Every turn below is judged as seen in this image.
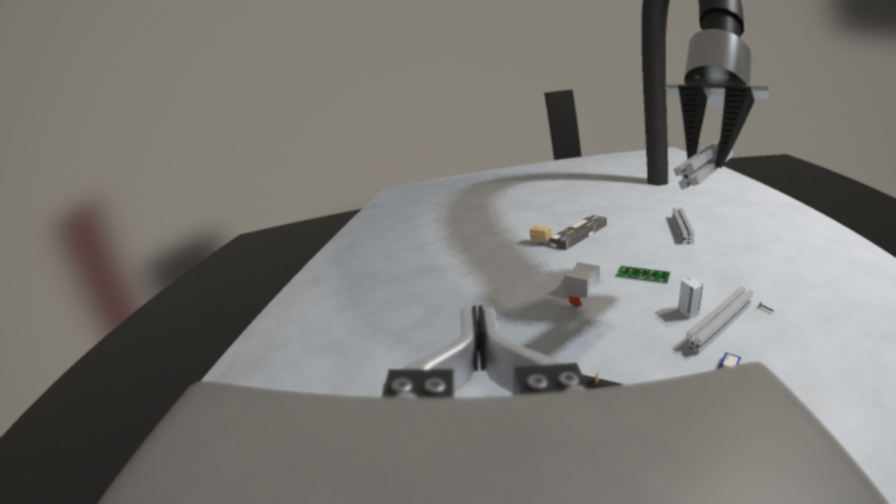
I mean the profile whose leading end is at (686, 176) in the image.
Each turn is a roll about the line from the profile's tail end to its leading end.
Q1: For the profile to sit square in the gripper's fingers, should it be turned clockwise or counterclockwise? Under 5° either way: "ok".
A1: clockwise
